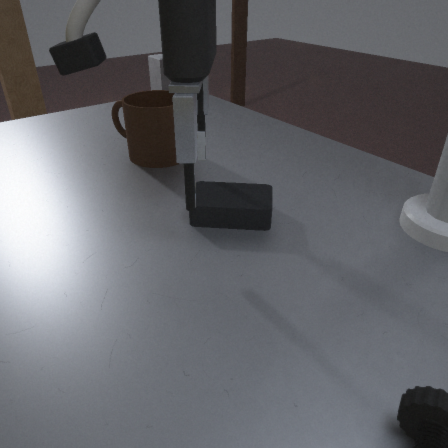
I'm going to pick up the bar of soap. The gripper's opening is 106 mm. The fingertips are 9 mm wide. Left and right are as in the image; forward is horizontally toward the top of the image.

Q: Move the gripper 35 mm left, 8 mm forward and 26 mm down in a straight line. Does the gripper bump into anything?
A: No.
